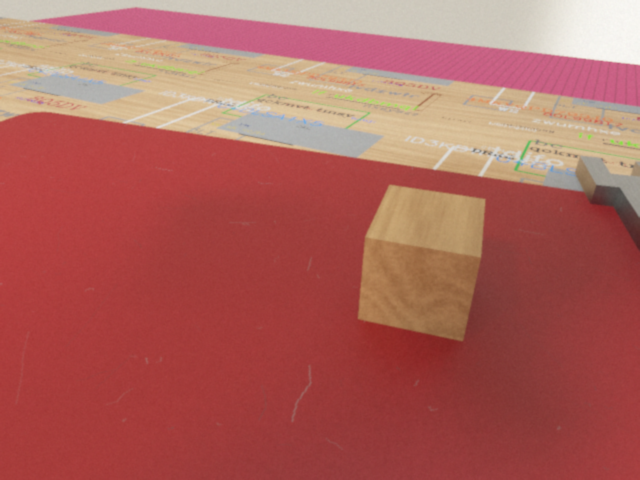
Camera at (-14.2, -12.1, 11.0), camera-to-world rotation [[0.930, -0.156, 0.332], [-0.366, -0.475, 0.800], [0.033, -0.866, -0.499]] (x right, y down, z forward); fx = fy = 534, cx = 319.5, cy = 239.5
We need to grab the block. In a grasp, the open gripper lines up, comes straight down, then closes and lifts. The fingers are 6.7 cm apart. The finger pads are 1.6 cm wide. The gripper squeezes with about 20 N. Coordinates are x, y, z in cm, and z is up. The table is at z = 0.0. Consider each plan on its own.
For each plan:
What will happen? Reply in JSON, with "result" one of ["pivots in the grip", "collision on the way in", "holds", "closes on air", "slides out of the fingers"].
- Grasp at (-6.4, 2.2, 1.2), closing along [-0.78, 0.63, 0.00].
{"result": "collision on the way in"}
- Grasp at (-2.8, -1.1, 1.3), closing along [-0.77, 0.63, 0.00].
{"result": "collision on the way in"}
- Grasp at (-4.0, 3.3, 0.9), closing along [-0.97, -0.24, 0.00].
{"result": "slides out of the fingers"}
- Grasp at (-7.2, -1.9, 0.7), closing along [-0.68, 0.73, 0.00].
{"result": "closes on air"}
